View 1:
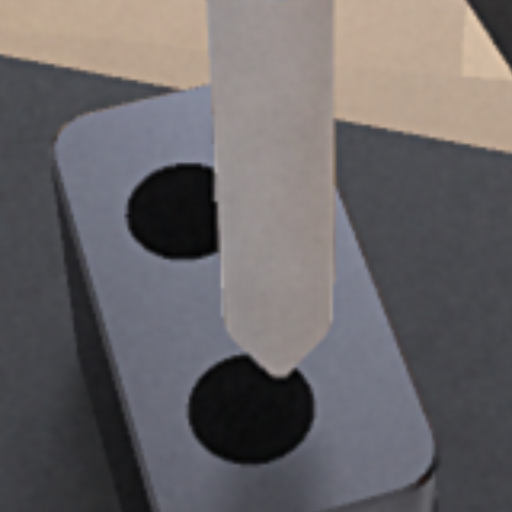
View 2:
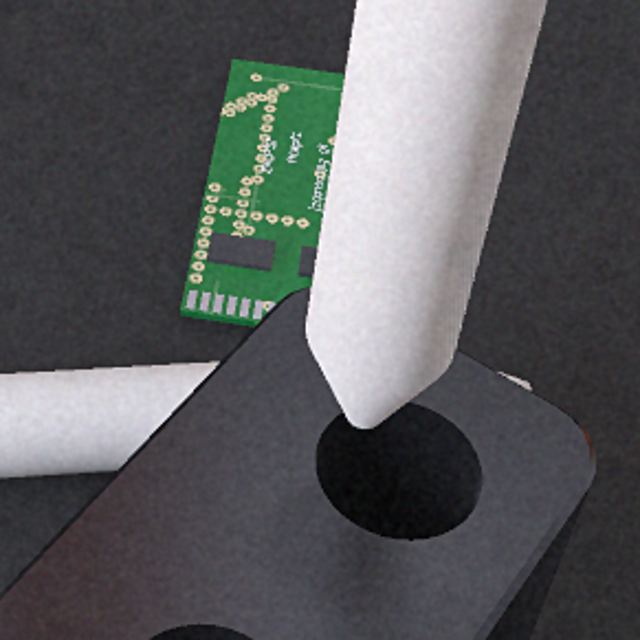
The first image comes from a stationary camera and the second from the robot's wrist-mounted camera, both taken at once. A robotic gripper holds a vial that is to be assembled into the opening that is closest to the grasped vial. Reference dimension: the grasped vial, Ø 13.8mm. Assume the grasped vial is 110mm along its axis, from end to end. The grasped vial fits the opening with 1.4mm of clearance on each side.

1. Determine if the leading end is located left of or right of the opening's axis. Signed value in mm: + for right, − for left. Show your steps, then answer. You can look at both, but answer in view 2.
Leading end at x=363, y=414, opening at x=398, y=467
Gap along the axis ≈ 6.5 mm
Pushed straight in, it lands at x=355, y=453
Its miss has a component of 45.2 px left
Scale that way ≈ 10.17 px/mm
Offset = 45.2 / 10.17 = 4.4 mm
Answer: -4.4
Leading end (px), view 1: x=279, y=364
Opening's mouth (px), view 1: x=251, y=408
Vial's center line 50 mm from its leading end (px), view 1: x=273, y=126
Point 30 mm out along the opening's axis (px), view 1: x=245, y=277
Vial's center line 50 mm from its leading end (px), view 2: x=446, y=20
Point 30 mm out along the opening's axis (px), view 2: x=447, y=267
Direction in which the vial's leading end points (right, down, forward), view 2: [-0.03, 0.72, 0.69]
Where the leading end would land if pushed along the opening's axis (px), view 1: x=280, y=391
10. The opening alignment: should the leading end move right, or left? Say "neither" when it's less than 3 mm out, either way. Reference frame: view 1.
Left
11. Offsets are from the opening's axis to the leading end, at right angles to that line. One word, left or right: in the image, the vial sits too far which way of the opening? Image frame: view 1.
right
